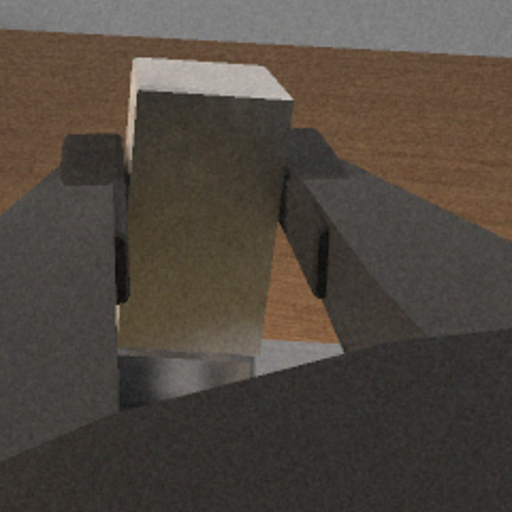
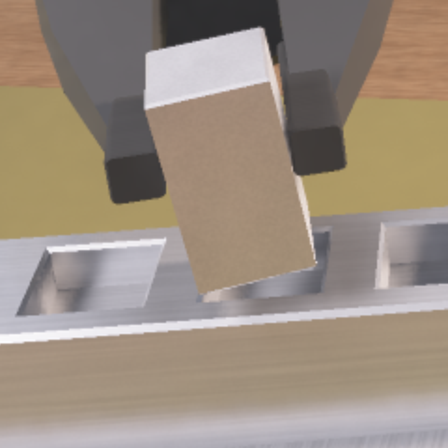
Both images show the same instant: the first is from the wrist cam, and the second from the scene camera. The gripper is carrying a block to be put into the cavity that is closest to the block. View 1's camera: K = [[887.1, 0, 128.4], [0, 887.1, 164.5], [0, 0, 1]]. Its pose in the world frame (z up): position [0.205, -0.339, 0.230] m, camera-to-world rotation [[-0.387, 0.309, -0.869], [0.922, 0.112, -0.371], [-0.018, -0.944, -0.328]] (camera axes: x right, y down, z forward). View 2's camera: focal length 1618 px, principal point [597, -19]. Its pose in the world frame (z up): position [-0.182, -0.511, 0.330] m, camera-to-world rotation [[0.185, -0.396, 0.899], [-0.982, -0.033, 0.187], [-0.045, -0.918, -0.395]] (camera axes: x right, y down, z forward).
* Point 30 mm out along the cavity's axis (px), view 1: [176, 226]
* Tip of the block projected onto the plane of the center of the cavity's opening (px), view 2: [261, 286]
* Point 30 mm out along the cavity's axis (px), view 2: [248, 136]
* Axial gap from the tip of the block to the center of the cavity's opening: 8.6 mm
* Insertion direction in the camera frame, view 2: [0.05, 0.92, 0.40]
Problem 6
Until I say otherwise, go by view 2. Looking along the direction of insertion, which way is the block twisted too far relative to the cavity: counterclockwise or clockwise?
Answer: counterclockwise
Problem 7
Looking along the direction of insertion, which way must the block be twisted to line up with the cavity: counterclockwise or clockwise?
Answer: clockwise
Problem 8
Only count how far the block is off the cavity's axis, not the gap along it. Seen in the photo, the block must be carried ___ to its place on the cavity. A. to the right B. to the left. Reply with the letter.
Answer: A
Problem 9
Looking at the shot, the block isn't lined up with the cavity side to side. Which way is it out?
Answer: Left
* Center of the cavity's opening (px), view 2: [267, 262]
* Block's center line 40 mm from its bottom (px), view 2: [209, 79]
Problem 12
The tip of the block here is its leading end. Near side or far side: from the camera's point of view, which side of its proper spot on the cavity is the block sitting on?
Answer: Near side
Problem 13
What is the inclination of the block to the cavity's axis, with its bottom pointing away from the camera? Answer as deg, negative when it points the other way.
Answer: 1
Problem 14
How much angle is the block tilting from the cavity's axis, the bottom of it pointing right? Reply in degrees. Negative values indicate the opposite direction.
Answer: 5
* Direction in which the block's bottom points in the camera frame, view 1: [-0.08, 0.95, 0.30]
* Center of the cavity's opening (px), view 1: [176, 392]
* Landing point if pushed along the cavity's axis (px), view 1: [182, 364]
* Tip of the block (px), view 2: [255, 250]
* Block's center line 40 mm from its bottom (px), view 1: [205, 94]
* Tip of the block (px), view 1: [182, 320]
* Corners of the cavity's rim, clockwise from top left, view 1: [116, 350], [250, 358], [247, 442], [93, 431]
